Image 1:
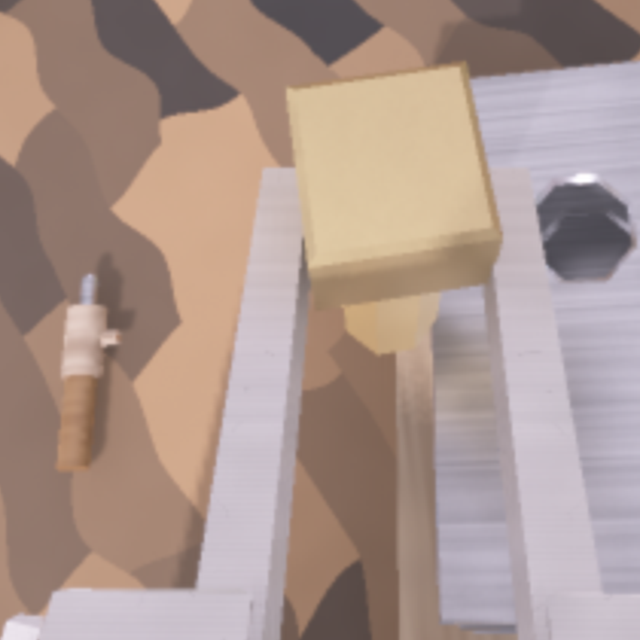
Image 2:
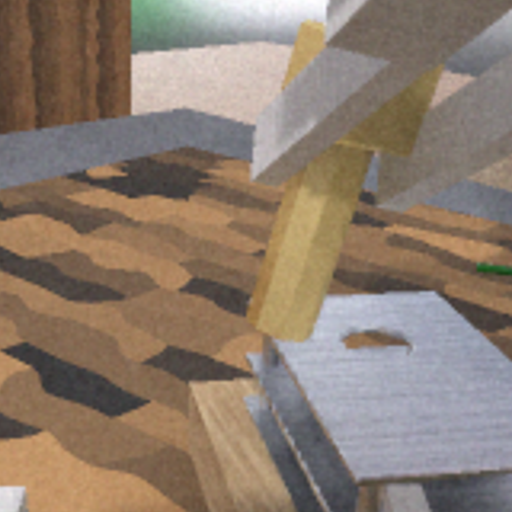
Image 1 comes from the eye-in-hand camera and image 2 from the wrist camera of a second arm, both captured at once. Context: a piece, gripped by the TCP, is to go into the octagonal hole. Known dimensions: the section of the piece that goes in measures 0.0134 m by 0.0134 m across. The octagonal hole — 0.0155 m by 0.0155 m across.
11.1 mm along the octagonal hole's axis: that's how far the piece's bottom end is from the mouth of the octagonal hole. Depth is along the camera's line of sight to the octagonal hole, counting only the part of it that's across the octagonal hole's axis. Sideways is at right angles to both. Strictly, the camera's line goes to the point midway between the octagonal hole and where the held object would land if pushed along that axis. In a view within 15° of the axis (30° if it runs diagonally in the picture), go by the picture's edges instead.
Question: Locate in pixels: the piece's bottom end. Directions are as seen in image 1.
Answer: x=389, y=306

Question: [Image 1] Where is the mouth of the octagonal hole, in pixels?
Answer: x=579, y=228

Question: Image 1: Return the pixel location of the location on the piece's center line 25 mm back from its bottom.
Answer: x=389, y=256

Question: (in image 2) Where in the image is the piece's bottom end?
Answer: x=278, y=327

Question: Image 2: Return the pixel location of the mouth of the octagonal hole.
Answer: x=377, y=341

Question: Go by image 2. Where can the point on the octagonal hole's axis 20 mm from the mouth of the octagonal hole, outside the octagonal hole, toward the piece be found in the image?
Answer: x=386, y=260

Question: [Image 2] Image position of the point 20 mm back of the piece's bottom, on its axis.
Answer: x=307, y=239

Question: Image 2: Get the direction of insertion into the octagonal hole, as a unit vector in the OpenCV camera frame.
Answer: [-0.02, 0.92, 0.39]

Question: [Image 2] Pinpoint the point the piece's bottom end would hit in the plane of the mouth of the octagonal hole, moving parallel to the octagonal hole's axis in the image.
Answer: x=275, y=374

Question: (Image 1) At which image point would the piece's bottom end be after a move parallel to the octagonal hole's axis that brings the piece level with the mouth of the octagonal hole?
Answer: x=405, y=325

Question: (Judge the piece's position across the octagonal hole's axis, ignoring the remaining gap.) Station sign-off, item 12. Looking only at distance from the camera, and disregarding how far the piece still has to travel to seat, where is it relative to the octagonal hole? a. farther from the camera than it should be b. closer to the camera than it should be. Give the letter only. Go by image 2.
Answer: b

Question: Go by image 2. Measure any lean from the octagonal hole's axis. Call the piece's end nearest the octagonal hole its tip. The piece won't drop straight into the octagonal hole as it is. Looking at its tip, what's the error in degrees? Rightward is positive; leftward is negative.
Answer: -13°

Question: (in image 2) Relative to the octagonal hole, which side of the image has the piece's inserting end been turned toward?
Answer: Left

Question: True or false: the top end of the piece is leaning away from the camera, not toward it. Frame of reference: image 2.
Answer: True

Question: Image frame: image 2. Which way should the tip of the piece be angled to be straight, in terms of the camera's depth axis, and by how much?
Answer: Away from the camera, 4°

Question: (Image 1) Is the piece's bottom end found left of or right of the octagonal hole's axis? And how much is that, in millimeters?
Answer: 31.1 mm left
